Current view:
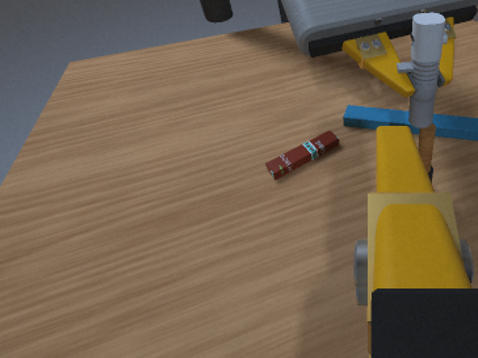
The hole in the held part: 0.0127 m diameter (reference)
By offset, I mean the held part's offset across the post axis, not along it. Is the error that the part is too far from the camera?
No

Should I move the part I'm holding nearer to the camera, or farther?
I should move it farther.

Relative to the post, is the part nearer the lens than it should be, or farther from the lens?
Nearer

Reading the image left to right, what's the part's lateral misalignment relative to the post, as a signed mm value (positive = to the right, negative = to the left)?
-5.8 mm

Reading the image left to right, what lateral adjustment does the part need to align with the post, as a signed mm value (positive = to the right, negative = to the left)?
+5.8 mm
